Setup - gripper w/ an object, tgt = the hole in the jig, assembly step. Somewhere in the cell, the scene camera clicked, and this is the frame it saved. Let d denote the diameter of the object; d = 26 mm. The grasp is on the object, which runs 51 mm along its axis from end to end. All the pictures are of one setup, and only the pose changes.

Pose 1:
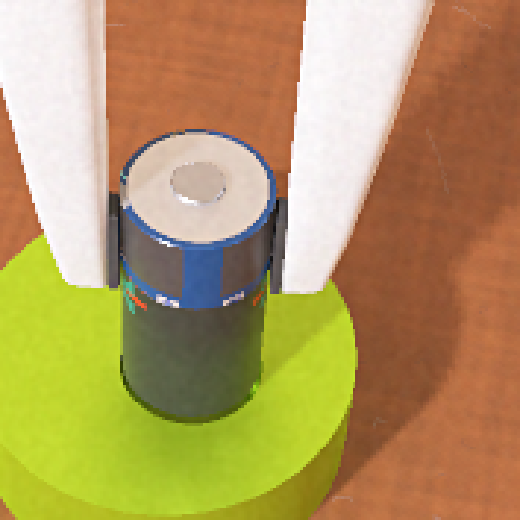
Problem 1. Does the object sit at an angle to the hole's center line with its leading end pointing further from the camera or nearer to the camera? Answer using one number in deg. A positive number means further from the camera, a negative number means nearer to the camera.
0
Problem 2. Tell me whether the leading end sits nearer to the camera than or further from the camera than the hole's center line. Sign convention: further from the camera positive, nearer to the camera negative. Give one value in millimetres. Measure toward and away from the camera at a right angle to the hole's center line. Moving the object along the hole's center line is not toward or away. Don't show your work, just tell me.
0.0
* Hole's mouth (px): (191, 364)

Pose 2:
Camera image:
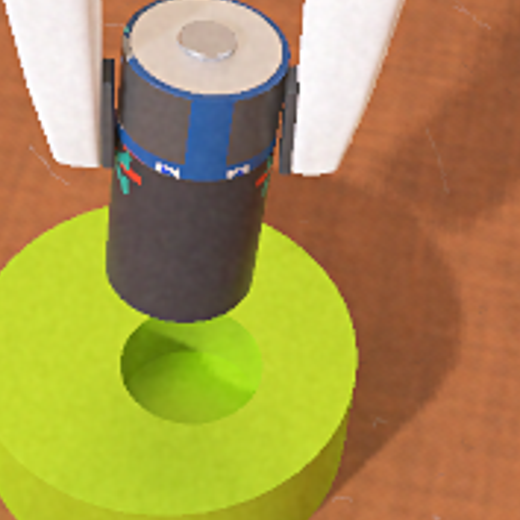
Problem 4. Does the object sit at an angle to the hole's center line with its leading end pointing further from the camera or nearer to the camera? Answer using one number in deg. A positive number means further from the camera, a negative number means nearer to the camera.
-6
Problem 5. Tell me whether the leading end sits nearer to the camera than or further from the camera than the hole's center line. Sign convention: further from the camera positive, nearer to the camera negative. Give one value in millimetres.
0.0
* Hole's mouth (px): (191, 364)

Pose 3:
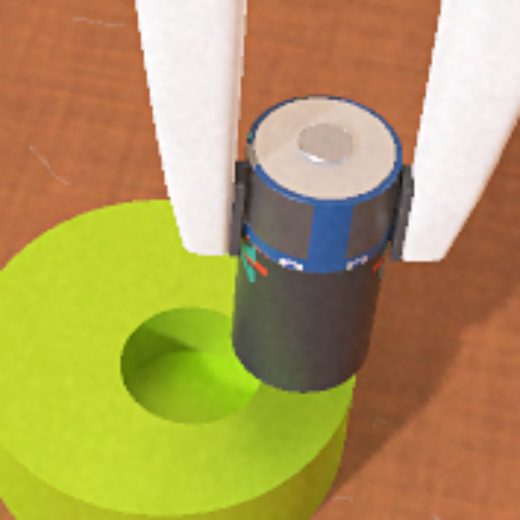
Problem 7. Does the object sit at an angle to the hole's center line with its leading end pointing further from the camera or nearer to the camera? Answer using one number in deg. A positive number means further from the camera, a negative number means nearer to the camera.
-4
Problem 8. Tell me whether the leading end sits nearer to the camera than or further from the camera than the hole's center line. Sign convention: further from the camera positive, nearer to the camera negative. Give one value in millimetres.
3.0
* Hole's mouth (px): (191, 364)

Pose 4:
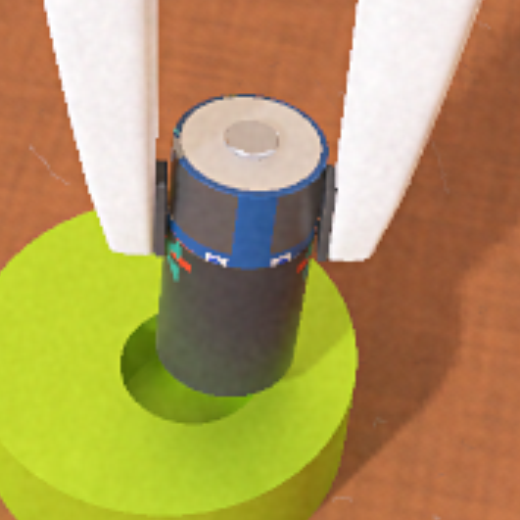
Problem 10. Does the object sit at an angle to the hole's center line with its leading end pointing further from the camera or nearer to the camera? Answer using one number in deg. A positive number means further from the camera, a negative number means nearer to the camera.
-7
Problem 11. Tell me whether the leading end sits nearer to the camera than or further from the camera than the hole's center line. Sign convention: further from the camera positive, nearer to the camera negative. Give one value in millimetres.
0.7
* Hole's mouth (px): (191, 364)

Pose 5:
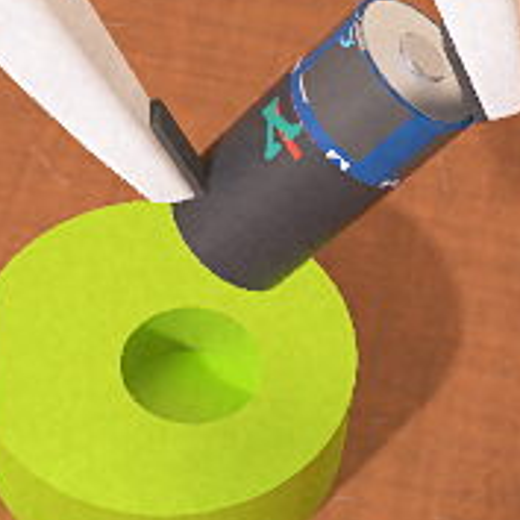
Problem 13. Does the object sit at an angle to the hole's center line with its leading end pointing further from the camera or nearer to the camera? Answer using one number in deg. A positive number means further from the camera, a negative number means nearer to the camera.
-3
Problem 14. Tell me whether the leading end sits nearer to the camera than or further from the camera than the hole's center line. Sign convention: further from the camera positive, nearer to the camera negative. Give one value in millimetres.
5.5
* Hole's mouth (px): (191, 364)

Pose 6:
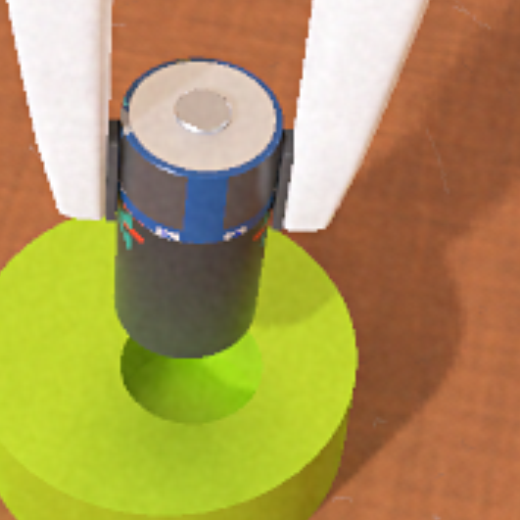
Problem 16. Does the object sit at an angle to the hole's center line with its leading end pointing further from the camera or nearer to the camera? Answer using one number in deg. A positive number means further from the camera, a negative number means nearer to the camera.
0
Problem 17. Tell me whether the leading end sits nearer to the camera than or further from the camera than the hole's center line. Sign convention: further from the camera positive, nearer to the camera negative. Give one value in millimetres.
3.3
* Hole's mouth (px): (191, 364)

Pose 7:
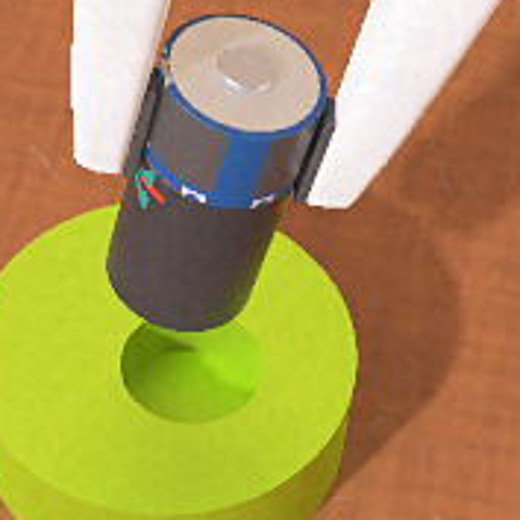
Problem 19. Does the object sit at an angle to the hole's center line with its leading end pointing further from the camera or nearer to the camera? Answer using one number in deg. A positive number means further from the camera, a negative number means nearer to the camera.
-1
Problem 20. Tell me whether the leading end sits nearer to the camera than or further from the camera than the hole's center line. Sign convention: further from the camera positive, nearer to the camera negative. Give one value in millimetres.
-1.5
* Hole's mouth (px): (191, 364)

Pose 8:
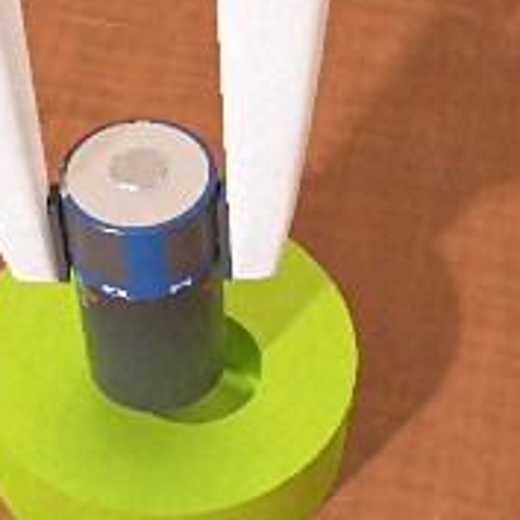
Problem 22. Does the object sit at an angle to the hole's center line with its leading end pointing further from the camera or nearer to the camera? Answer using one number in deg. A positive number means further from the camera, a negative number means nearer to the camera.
-2
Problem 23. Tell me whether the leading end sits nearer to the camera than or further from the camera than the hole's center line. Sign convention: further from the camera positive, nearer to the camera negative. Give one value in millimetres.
-0.7
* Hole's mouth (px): (191, 364)
